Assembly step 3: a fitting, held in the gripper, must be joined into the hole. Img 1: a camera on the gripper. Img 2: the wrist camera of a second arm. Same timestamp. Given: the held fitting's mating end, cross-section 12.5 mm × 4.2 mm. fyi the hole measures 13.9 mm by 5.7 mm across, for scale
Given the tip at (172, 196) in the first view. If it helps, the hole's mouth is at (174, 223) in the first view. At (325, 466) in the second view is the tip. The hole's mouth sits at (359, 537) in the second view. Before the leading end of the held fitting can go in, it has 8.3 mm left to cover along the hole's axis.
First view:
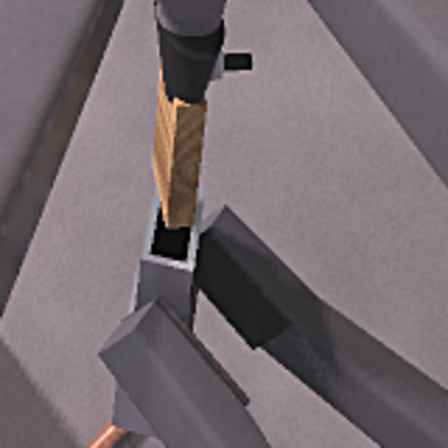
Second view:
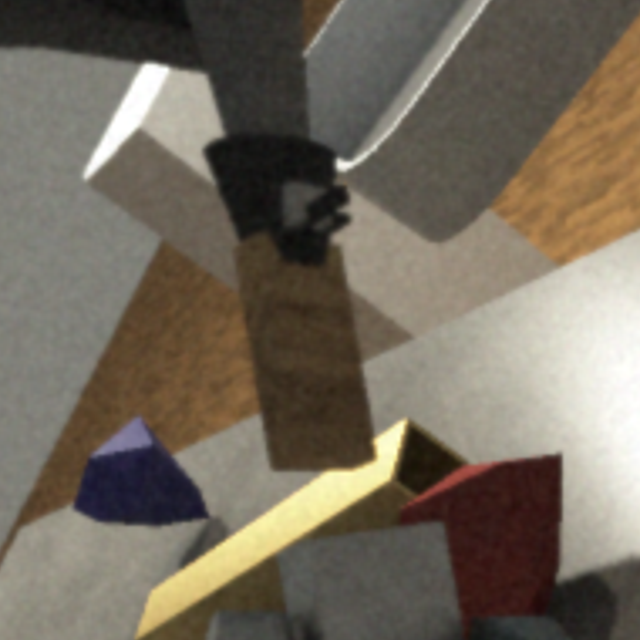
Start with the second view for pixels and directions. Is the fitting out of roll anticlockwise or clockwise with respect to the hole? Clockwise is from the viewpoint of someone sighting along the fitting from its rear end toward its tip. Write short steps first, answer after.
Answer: Across its tip, its midline runs from (285, 466) to (364, 466)
Matched to the hole, that would run from (276, 471) to (373, 462)
So it's rolled about 18° anticlockwise
=> Anticlockwise

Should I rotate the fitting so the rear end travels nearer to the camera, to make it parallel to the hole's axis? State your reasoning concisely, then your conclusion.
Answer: Tip at (325, 466)
50 mm back along its center line: (250, 33)
If it were straight, that would be at (246, 26)
The difference has a component of 7.7 px further from the camera
At about 4.37 px/mm, that's 7.7 / 4.37 = 1.8 mm
Its rear end leans asin(1.8 / 50) = 2° that way, so its tip points nearer to the camera
=> Yes

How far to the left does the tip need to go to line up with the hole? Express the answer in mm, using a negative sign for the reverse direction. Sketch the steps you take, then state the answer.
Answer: Tip at (325, 466), hole at (359, 537)
Gap along the axis ≈ 8.3 mm
Pushed straight in, it lands at (339, 540)
Its miss has a component of 20.2 px to the left
Scale that way ≈ 9.24 px/mm
Offset = 20.2 / 9.24 = 2.2 mm
=> -2.2

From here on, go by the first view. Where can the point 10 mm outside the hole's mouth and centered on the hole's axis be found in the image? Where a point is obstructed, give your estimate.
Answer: (180, 180)

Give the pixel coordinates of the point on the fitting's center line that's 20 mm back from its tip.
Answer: (181, 100)

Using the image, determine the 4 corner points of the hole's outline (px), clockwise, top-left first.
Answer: (162, 186), (197, 193), (186, 262), (149, 254)

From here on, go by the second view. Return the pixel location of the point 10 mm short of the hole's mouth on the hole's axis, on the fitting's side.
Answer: (342, 447)

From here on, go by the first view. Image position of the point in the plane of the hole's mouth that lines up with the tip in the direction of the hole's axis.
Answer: (167, 232)
